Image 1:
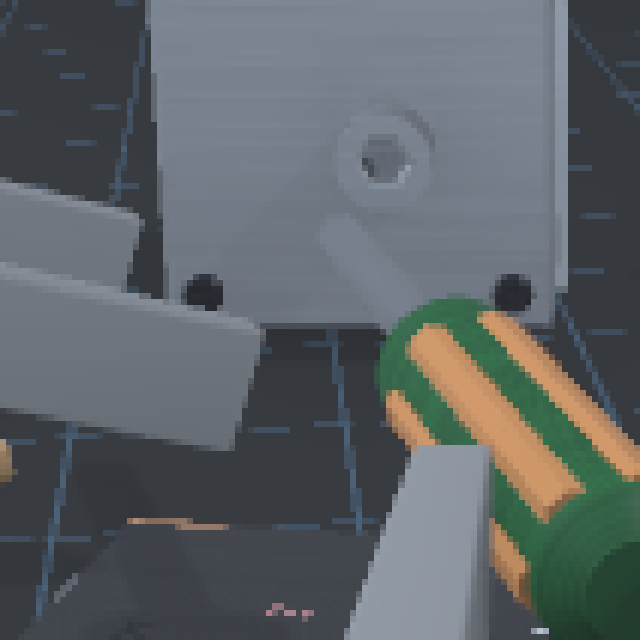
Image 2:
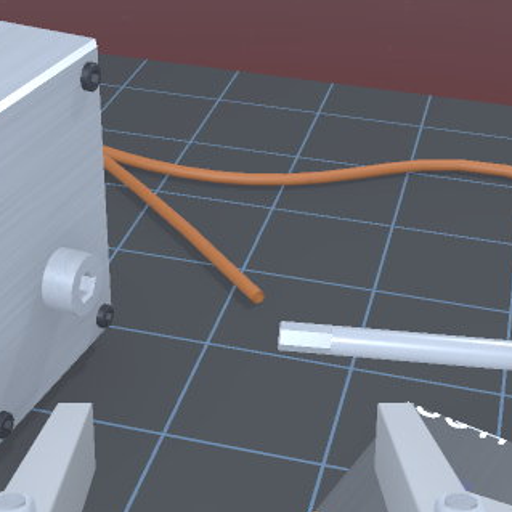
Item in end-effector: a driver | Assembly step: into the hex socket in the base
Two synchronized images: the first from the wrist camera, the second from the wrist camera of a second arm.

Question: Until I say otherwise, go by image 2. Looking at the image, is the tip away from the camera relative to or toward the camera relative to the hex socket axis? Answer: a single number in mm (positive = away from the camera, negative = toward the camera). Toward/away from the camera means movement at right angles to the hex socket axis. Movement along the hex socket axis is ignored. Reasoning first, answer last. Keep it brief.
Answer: Image 2: tip at (278, 335), hex socket at (87, 285)
Image 1: tip at (339, 235), hex socket at (383, 163)
Let g be the gap along the axis, d the offset away from image 2's camera, and s the offset downward in image 2
s ≈ -0.1 mm
In image 2 it looks 37.6 mm out along the axis: 0.9 g + 0.44 d = 37.6
In image 1 it looks -1.9 mm across the axis (right is positive): 0.97 d - 0.25 s = -1.9
Solving: g = 42.7 mm, d = -2.0 mm
Answer: -2.0
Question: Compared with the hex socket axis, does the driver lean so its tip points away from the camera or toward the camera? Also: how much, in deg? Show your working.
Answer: If it were straight, the driver would be seen about 75° from end-on
It's seen about 90° from end-on
Its back end leans 90 - 75 = 15° away from the camera, so its tip points toward the camera
Answer: toward, 15 deg
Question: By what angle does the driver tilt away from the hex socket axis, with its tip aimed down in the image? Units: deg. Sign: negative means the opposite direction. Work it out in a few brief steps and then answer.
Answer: Tip at (278, 335)
30 mm back along its center line: (435, 348)
If it were straight, that would be at (430, 375)
The difference has a component of 27.5 px up in the image
At about 5.34 px/mm, that's 27.5 / 5.34 = 5.1 mm
Its back end leans asin(5.1 / 30) = 10° that way, so its tip points down in the image
Answer: +10
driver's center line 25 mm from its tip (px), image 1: (389, 295)
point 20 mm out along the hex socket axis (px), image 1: (370, 199)
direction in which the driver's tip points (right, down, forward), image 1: [-0.31, -0.34, 0.89]
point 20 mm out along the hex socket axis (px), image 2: (175, 308)
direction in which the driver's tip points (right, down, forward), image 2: [-1.00, -0.09, 0.03]
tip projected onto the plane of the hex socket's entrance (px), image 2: (83, 284)
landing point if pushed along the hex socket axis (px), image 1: (371, 153)
